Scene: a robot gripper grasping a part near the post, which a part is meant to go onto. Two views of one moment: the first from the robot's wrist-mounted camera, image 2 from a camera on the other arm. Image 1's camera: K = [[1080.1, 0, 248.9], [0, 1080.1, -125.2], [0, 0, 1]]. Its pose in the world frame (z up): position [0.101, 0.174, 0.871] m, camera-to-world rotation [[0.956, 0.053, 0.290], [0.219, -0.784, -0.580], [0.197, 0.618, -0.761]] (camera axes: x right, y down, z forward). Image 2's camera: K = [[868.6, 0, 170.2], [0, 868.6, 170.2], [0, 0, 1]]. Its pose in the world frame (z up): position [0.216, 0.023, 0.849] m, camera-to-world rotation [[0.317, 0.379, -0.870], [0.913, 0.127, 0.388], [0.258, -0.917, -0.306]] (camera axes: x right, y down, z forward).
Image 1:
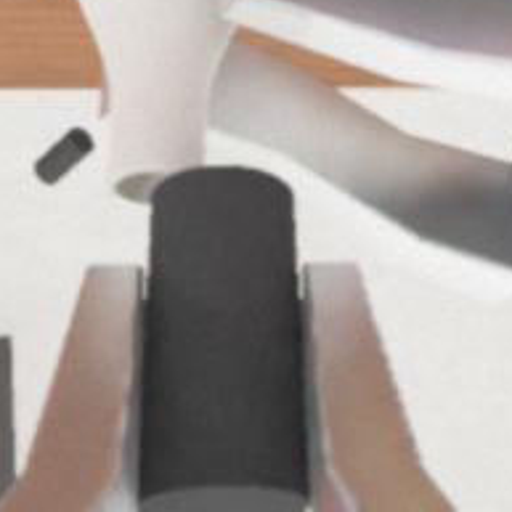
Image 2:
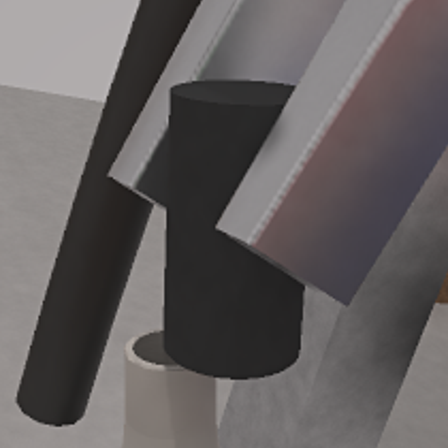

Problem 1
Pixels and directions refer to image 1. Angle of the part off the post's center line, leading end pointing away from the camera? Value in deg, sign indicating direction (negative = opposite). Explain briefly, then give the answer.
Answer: If it were straight, the part would be seen about 67° from end-on
It's seen about 65° from end-on
Its rear end leans 67 - 65 = 2° toward the camera, so its leading end points away from the camera
Final answer: 2
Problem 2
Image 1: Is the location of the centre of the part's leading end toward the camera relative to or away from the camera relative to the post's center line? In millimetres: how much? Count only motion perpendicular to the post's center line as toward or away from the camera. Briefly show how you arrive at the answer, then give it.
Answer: Image 1: leading end at [222, 196], post at [155, 189]
Image 2: leading end at [230, 347], post at [170, 347]
Let g be the gap along the axis, d the offset away from image 1's camera, and s the offset to the right in image 1
s ≈ 7.8 mm
In image 1 it looks 0.6 mm out along the axis: 0.92 g + 0.4 d - 0.01 s = 0.6
In image 2 it looks 7.3 mm across the axis (right is positive): -0.86 d + 0.51 s = 7.3
Solving: g = 2.4 mm, d = -3.9 mm
Final answer: Toward, 3.9 mm
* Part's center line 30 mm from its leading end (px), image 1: [223, 493]
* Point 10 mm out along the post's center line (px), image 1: [151, 275]
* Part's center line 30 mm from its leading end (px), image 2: [243, 101]
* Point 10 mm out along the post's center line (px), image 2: [170, 273]
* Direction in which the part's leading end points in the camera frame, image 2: [-0.03, 0.97, 0.26]
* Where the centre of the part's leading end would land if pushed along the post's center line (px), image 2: [230, 365]
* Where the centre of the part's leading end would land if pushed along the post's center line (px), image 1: [222, 176]
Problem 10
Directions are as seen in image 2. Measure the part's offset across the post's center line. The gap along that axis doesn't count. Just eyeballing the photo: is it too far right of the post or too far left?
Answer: It's too far right.
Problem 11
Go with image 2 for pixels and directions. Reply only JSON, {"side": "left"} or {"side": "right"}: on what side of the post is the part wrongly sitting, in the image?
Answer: {"side": "right"}
